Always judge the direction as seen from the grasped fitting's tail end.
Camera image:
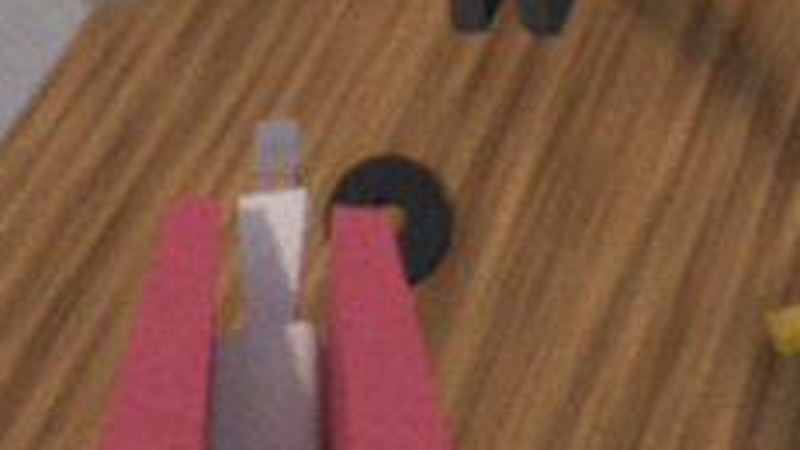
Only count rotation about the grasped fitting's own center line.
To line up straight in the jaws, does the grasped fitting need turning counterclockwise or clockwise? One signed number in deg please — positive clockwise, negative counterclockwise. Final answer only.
16
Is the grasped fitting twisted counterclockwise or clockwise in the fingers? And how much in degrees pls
counterclockwise, 16°
